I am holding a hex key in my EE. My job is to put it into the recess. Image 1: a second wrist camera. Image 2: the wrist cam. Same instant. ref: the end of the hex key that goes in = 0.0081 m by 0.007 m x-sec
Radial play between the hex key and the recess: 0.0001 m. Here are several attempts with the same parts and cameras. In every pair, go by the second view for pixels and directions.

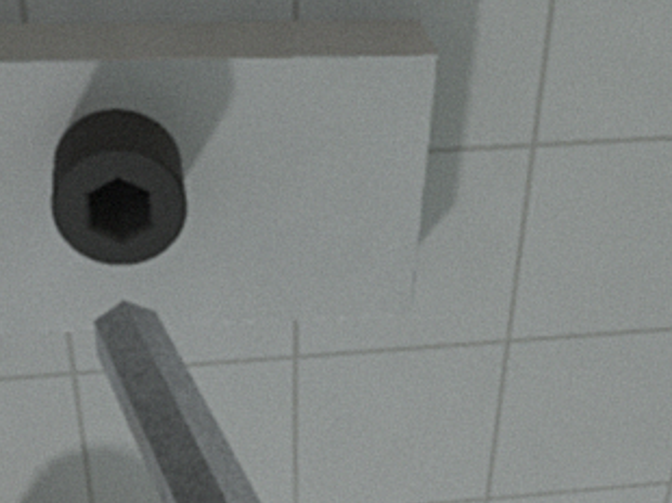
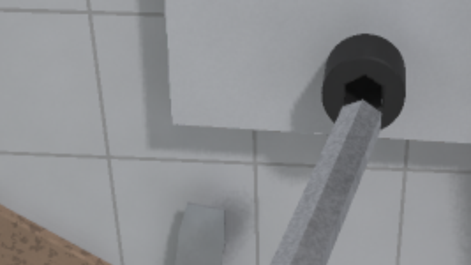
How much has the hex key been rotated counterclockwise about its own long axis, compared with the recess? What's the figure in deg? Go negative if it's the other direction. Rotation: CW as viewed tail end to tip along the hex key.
0

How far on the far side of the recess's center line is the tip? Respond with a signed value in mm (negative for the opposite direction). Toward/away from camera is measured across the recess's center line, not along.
-4.9

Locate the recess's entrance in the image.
[363, 96]

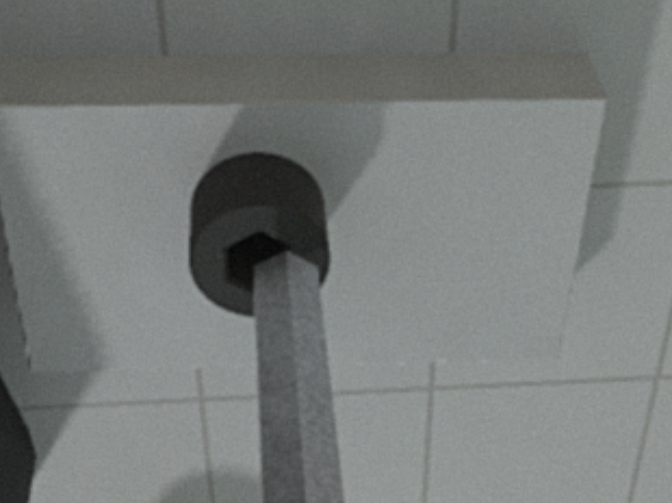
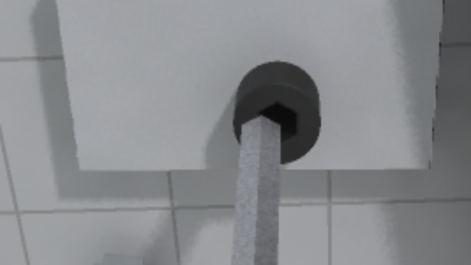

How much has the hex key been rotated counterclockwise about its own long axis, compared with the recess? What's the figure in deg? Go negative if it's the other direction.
-2

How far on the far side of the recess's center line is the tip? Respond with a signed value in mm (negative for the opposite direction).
0.3

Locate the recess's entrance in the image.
[276, 125]

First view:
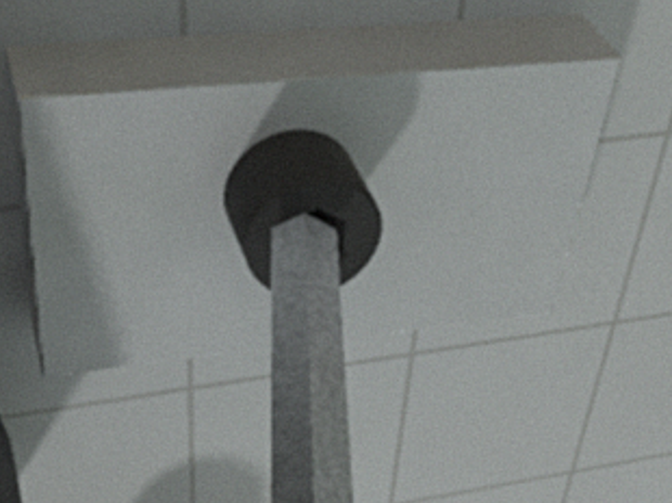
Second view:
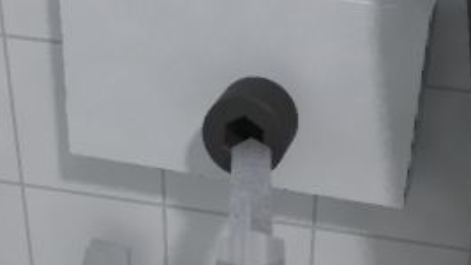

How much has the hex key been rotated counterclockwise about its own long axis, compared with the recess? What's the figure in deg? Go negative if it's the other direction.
2

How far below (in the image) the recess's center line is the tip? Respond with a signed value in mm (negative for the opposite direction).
2.3

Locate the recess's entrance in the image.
[243, 138]

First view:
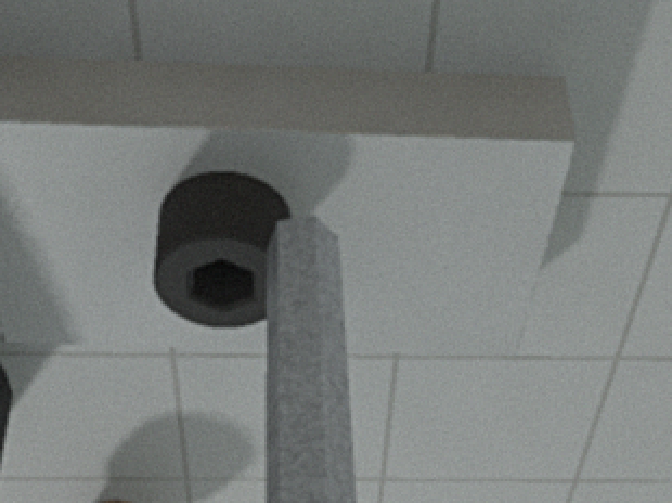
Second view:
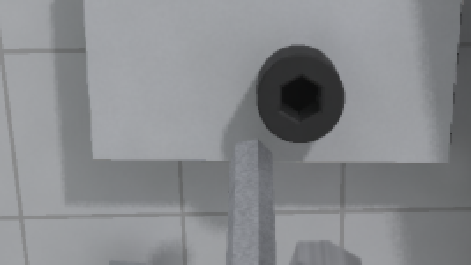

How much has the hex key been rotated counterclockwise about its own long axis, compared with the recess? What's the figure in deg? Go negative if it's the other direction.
-16

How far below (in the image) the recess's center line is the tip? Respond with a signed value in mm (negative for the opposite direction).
9.9

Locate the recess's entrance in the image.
[300, 99]
